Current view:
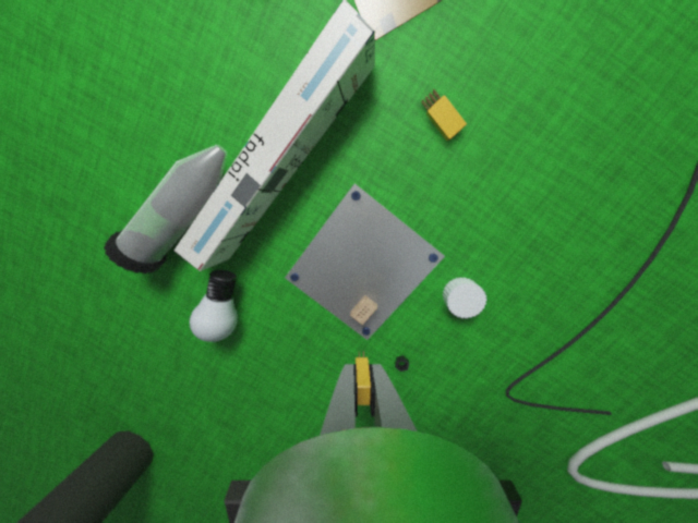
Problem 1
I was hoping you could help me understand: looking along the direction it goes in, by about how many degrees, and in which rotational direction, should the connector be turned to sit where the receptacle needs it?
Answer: 37° clockwise
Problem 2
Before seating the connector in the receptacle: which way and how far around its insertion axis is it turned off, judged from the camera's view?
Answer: counterclockwise 37°
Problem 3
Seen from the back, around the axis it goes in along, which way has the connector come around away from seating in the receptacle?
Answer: Counterclockwise
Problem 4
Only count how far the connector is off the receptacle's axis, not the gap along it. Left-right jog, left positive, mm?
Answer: 1.2 mm
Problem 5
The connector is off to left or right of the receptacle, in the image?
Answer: Right
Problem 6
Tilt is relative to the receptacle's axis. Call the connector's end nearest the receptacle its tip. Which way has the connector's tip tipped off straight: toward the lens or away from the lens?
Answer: Toward the lens, by 4°.
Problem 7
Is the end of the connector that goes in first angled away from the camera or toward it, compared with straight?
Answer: toward
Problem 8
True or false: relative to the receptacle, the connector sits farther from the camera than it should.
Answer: True
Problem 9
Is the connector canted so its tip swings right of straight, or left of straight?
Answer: Left
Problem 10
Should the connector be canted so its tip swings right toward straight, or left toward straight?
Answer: Right
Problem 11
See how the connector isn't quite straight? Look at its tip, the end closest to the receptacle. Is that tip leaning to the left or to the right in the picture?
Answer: Left
